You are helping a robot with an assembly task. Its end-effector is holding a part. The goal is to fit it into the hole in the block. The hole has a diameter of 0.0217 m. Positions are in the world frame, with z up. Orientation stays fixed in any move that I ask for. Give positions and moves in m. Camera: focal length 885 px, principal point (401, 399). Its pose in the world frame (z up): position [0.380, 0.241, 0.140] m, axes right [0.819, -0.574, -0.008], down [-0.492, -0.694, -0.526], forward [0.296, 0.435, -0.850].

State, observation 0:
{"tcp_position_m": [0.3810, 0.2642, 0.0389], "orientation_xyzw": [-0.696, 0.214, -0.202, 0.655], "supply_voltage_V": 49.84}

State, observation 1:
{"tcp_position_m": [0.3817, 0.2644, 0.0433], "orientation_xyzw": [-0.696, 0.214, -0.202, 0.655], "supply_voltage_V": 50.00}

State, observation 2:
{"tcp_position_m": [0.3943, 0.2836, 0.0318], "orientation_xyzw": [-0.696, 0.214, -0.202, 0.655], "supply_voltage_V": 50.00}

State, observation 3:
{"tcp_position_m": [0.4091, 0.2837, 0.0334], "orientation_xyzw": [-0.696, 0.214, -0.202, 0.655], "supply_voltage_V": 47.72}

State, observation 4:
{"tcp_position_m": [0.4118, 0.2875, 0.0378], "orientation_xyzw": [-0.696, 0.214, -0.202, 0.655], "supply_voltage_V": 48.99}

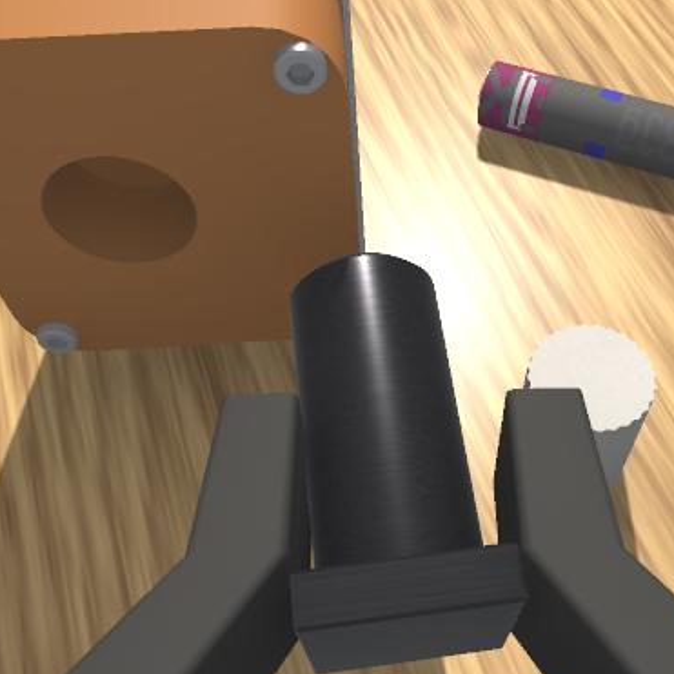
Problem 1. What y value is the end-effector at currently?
0.2875
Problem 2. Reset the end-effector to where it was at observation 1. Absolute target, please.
[0.3817, 0.2644, 0.0433]
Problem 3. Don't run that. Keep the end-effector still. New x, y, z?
[0.4118, 0.2875, 0.0378]
